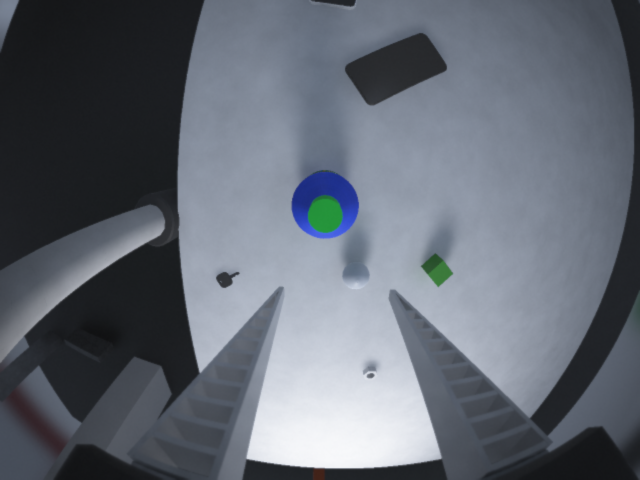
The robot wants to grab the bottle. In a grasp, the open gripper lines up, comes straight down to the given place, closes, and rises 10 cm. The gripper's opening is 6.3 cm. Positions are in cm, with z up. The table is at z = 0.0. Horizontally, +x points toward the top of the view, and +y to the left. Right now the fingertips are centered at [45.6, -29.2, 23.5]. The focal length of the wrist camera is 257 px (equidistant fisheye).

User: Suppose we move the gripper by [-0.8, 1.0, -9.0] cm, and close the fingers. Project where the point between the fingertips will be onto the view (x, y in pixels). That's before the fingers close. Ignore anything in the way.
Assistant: [321, 254]

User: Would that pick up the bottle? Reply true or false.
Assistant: false

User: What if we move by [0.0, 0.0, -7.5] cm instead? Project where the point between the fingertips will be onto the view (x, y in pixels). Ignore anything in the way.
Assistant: [333, 251]

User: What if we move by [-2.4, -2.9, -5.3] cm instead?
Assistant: [368, 288]

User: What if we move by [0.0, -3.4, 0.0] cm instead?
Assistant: [393, 292]

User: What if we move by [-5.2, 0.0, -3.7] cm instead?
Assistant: [333, 327]
